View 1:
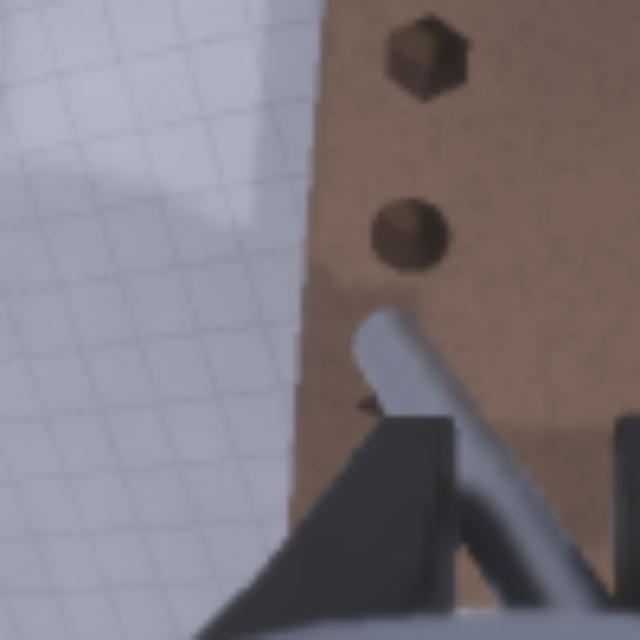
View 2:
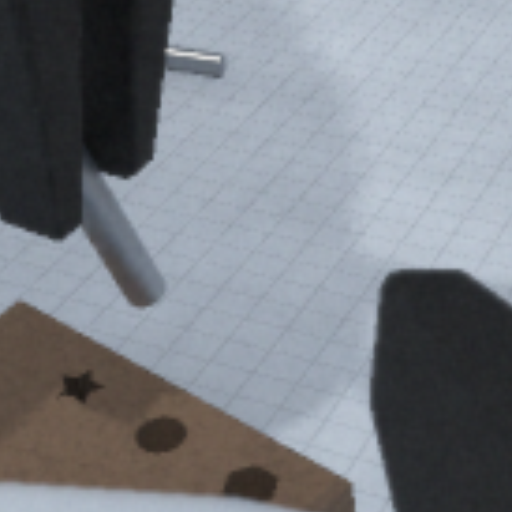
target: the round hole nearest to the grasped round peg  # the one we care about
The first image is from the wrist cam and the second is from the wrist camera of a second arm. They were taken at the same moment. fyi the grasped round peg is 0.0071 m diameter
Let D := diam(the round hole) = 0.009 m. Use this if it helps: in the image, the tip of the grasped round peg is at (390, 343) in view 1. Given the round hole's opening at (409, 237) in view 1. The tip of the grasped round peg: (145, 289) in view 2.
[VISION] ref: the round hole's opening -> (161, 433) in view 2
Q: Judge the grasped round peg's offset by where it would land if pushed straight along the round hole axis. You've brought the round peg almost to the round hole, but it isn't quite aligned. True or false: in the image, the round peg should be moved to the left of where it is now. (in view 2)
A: True

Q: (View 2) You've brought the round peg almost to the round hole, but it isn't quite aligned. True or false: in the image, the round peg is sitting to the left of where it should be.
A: False

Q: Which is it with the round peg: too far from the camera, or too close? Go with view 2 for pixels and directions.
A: Too close to the camera, 3 mm.

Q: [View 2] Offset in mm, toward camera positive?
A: 3 mm

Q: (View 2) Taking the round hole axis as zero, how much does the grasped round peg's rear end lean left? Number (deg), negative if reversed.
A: +13

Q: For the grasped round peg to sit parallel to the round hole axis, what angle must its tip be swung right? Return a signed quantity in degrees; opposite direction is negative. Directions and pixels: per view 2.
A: -13

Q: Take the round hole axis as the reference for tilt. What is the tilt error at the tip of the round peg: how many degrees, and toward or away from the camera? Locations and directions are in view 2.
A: 14° away from the camera

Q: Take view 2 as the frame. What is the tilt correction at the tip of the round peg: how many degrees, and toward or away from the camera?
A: 14° toward the camera
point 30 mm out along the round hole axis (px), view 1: (389, 352)
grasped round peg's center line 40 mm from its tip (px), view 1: (533, 568)
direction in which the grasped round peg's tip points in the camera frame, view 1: [-0.32, -0.42, 0.85]
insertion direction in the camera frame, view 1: [0.01, -0.45, 0.89]
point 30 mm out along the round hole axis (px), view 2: (136, 305)
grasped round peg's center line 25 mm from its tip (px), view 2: (92, 202)
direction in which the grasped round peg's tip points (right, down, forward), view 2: [0.40, 0.56, 0.73]
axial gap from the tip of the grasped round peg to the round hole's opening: 35 mm
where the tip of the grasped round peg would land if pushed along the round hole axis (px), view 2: (174, 443)
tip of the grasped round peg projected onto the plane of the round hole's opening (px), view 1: (414, 208)
